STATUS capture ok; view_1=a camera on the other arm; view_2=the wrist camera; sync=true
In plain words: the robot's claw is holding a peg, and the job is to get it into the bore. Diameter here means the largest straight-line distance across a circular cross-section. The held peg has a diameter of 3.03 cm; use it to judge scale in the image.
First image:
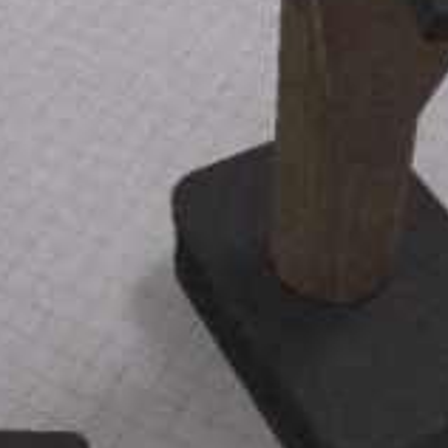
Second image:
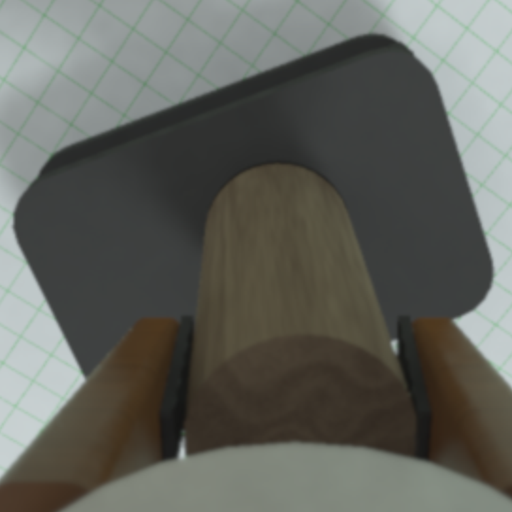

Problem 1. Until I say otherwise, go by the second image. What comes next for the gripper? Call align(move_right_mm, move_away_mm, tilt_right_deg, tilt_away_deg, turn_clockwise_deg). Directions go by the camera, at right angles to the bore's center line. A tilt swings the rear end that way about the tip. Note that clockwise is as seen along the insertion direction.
align(0.1, 0.0, 0, 0, 0)

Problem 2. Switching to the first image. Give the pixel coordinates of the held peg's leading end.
[333, 251]

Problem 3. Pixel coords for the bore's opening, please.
[333, 256]

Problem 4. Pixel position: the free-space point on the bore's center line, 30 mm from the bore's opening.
[341, 174]

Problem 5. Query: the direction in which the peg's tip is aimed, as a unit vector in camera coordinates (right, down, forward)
[0.02, 0.69, 0.72]

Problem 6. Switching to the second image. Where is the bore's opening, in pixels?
[278, 231]

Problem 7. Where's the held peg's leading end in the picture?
[278, 234]

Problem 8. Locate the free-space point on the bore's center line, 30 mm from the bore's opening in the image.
[284, 283]

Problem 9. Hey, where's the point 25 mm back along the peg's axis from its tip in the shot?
[282, 277]

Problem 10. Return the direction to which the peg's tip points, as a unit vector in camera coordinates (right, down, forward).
[-0.05, -0.35, 0.94]

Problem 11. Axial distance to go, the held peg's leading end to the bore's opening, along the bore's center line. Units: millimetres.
2.0 mm

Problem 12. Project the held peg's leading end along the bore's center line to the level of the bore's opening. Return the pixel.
[277, 231]

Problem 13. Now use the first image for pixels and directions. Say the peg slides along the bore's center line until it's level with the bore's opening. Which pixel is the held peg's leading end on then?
[333, 256]
